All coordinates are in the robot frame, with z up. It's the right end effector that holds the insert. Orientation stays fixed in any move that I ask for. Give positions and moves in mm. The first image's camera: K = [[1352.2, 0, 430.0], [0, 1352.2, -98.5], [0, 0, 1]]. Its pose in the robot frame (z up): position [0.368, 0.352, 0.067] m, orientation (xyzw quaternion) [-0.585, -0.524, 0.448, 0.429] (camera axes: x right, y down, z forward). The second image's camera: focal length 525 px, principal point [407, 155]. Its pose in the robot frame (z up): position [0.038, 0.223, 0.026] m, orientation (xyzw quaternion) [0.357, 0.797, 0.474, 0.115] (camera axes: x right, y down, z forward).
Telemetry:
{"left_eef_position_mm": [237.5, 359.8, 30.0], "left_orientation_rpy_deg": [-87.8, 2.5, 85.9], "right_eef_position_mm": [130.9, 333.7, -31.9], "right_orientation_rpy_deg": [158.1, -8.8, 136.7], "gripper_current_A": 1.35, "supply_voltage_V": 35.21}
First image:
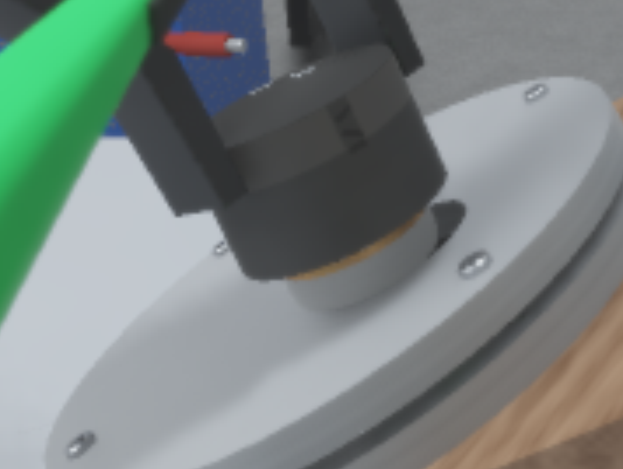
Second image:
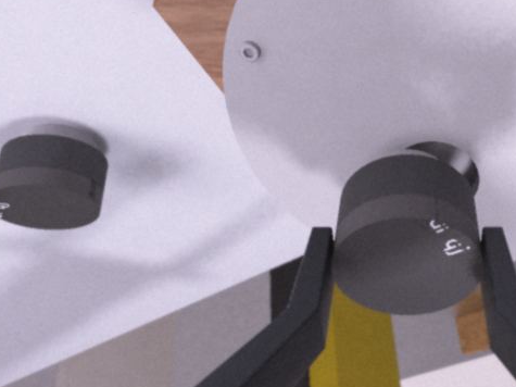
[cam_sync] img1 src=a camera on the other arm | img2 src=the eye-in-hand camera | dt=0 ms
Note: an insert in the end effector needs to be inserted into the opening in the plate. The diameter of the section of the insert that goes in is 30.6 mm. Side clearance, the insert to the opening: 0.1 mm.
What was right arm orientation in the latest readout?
[158.1, -8.8, 136.7]
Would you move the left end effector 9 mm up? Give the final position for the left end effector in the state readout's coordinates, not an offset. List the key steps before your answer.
Now at [237.5, 359.8, 30.0]
Move by [0.0, 0.0, 9.0]
x: 237.5 + 0.0 = 237.5
y: 359.8 + 0.0 = 359.8
z: 30.0 + 9.0 = 39.0
=> [237.5, 359.8, 39.0]
